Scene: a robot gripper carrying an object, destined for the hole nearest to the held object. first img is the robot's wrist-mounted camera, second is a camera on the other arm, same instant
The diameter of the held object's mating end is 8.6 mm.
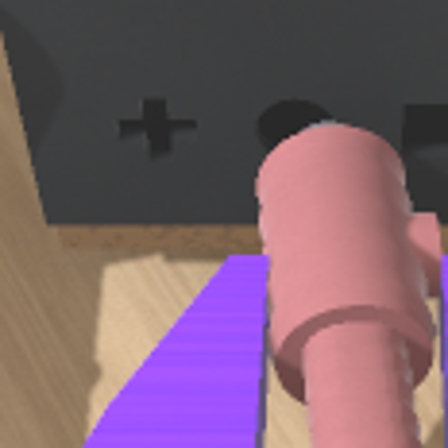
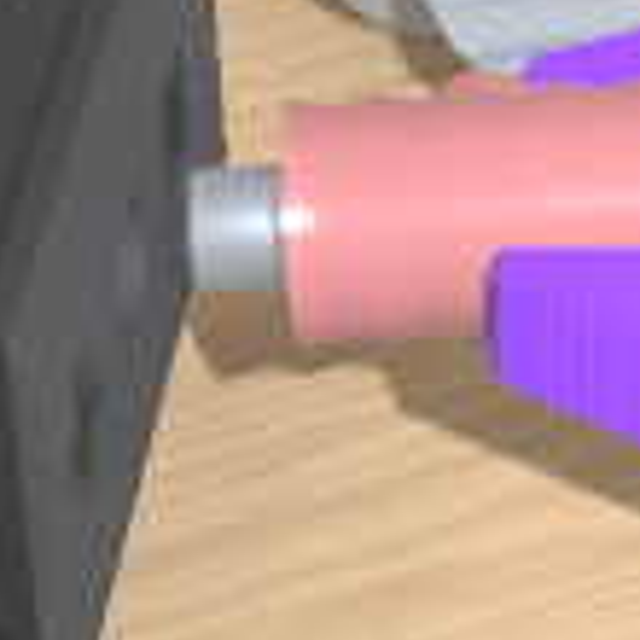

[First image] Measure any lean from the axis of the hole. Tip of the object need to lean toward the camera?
Yes
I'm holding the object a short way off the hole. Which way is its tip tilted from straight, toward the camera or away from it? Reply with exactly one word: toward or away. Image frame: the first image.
away
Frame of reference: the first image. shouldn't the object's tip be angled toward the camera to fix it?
yes
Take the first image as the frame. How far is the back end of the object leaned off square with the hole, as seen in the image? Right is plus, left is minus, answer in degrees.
5°
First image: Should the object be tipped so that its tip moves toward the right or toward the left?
Its tip should move toward the right.
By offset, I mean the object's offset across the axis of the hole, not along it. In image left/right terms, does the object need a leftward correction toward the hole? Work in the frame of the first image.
Yes
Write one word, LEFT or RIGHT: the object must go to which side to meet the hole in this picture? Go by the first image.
LEFT
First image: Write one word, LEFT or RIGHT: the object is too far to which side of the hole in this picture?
RIGHT
